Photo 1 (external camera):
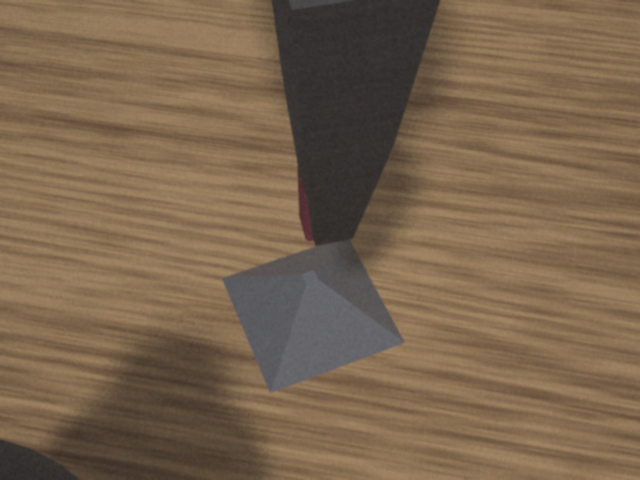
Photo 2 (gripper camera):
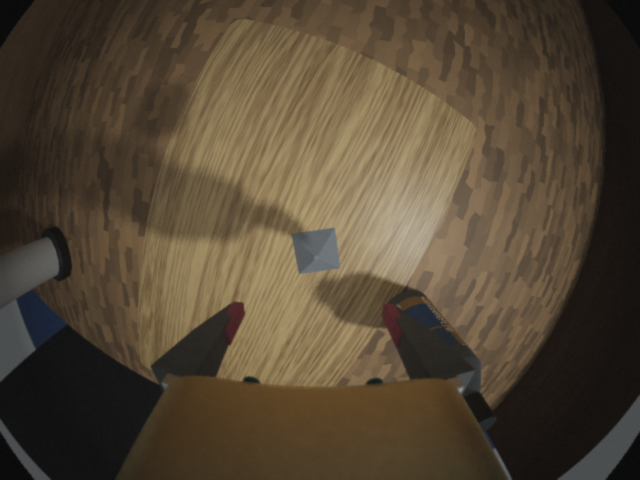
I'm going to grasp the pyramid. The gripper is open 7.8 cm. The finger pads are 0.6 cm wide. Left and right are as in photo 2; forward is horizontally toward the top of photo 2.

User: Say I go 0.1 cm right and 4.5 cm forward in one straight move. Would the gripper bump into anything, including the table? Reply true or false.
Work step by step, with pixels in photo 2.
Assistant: Path of the gripper's tip: (313, 311) to (313, 232)
Height above the table: 9.4 cm to 9.4 cm
Nothing is in the way.
Answer: false
